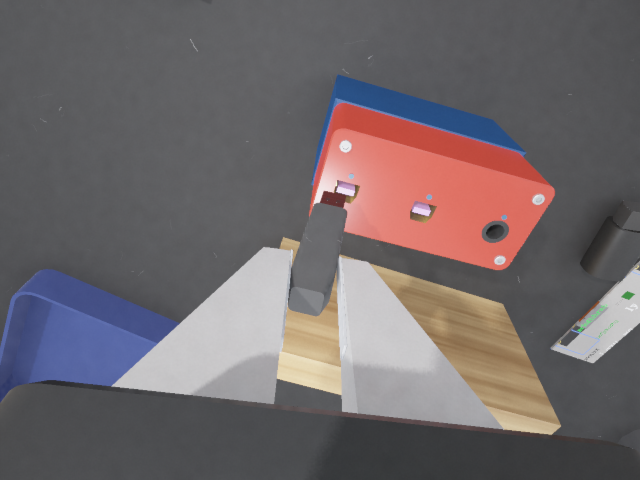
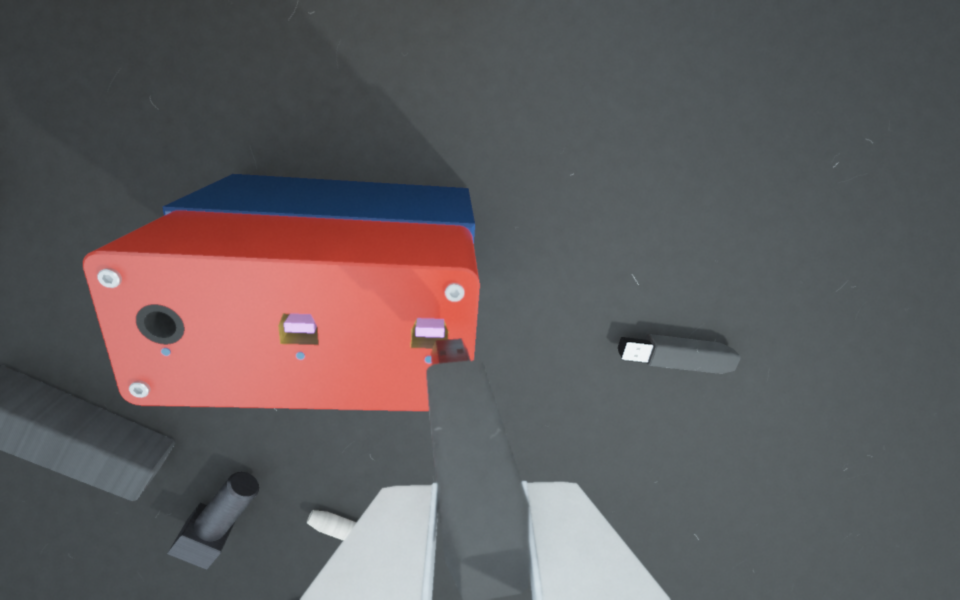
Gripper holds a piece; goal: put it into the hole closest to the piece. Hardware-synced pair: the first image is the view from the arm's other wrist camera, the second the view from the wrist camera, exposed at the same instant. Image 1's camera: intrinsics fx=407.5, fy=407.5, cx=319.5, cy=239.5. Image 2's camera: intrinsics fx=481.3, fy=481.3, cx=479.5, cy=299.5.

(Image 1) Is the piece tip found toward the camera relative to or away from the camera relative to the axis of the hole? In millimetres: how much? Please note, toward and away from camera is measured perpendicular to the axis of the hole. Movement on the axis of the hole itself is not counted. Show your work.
Image 1: leading end at (333, 201), hole at (345, 192)
Image 2: leading end at (449, 353), hole at (429, 333)
Let g be the gap along the axis, d the offset away from image 1's camera, and s the offset to the right in image 1
s ≈ -4.4 mm
In image 1 it looks 3.2 mm out along the axis: 0.45 g + 0.89 d + 0.03 s = 3.2
In image 2 it looks 3.9 mm out along the axis: 0.49 g - 0.84 d + 0.25 s = 3.9
Solving: g = 8.9 mm, d = -0.8 mm
Answer: Toward, 0.8 mm
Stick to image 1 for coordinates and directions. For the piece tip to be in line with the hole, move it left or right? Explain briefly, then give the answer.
Leading end at (333, 201), hole at (345, 192)
Gap along the axis ≈ 9.0 mm
Pushed straight in, it lands at (333, 190)
Its miss has a component of 12.1 px left
Scale that way ≈ 2.74 px/mm
Offset = 12.1 / 2.74 = 4.4 mm
Answer: Right
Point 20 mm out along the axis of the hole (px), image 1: (345, 220)
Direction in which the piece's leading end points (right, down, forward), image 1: [0.15, -0.54, 0.83]
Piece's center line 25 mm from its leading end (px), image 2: (464, 428)
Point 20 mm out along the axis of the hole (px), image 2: (426, 384)
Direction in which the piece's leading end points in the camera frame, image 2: [-0.16, -0.40, 0.90]
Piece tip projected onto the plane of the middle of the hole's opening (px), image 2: (449, 333)
